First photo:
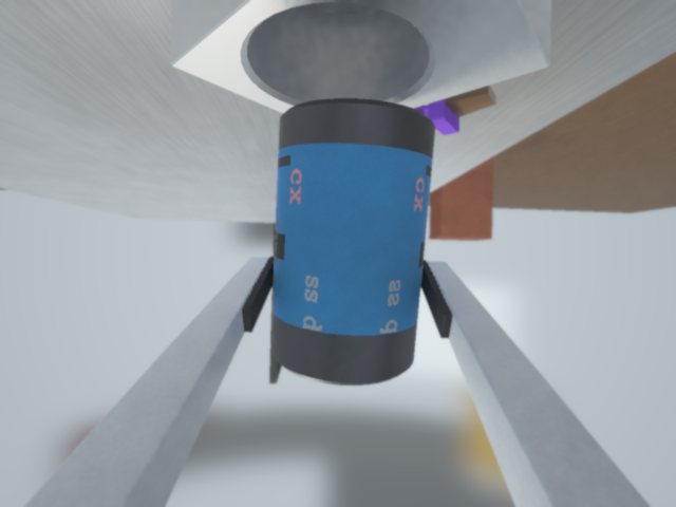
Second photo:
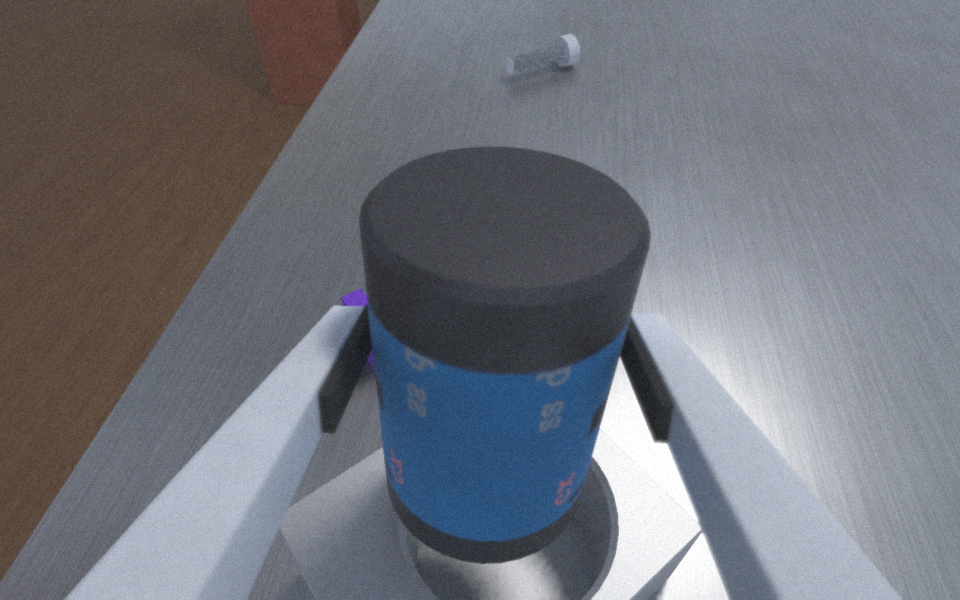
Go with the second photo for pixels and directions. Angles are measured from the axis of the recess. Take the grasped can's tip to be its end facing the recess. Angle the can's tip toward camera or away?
away
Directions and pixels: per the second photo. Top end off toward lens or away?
away
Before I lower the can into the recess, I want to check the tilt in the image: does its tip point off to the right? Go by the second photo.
No
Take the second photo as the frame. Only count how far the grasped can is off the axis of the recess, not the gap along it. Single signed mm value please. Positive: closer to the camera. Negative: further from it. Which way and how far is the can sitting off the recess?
-4
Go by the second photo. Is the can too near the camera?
No
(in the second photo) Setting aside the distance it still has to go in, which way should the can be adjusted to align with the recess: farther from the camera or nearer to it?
Nearer
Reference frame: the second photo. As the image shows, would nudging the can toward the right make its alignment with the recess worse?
No
